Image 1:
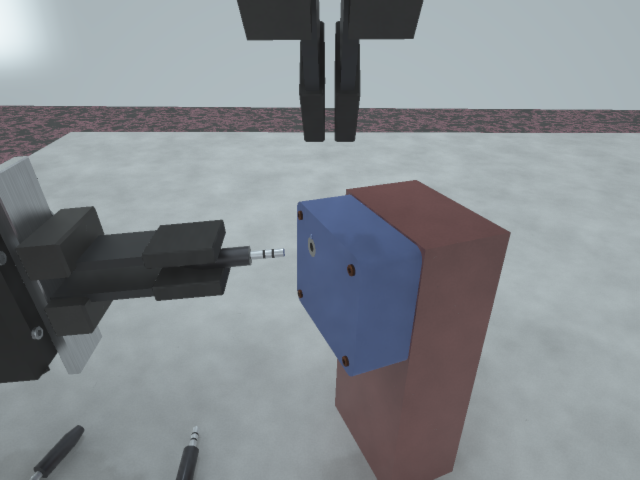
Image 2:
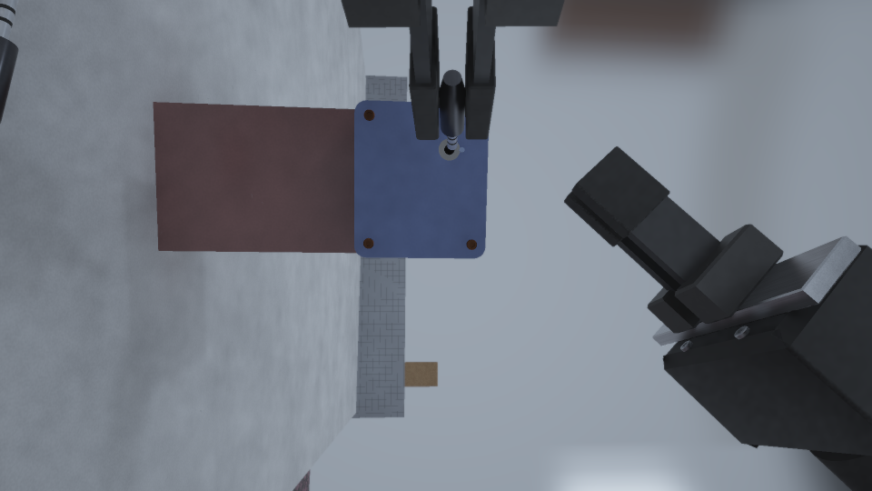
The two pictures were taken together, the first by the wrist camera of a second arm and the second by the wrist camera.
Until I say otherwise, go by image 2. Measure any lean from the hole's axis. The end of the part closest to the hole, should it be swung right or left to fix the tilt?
It should be swung left.
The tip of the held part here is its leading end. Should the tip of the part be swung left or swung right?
It should be swung left.
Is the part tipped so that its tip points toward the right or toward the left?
Its tip points toward the right.
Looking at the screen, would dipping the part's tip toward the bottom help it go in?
No
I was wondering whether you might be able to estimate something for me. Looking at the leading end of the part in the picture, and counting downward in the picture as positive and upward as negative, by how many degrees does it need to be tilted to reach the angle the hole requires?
-21°
